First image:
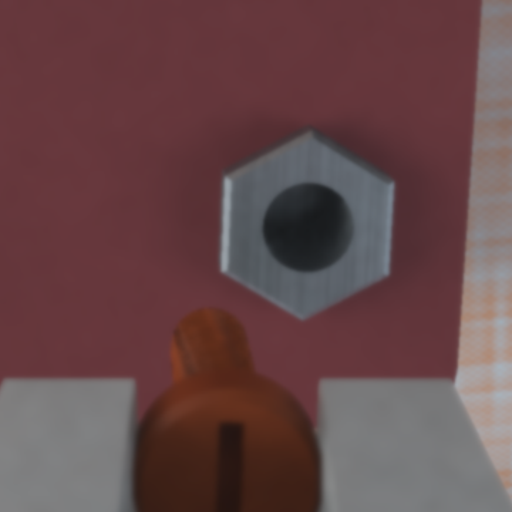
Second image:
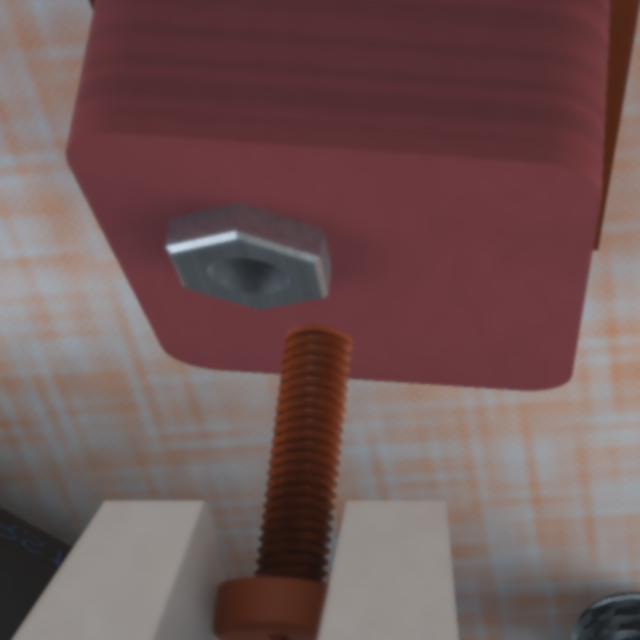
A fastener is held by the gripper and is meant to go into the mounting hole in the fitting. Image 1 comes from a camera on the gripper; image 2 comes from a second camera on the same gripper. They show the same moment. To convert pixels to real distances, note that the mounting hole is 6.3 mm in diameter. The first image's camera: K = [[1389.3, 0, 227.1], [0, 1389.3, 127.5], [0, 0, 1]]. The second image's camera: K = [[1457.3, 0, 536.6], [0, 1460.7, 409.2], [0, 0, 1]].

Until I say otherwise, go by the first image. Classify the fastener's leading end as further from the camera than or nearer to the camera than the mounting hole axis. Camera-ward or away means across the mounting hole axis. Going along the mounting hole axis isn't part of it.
further
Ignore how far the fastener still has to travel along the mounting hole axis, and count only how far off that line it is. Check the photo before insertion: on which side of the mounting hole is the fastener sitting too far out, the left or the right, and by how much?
The left, 9 mm
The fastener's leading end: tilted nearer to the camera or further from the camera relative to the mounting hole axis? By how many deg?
0 degrees
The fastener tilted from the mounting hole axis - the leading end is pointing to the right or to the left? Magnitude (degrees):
0 degrees
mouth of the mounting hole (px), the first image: (308, 227)
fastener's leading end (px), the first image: (209, 343)
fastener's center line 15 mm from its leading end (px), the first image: (221, 429)
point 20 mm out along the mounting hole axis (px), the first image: (349, 310)
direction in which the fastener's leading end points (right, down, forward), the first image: [-0.06, -0.15, 0.99]
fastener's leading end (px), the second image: (319, 337)
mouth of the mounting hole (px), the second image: (248, 276)
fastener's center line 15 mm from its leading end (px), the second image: (295, 537)
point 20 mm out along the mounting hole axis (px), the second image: (213, 522)
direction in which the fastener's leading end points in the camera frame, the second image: [0.06, -0.93, 0.36]
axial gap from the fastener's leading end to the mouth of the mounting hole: 7 mm
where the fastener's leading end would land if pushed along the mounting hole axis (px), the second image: (330, 246)
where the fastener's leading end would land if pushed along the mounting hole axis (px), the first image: (204, 310)
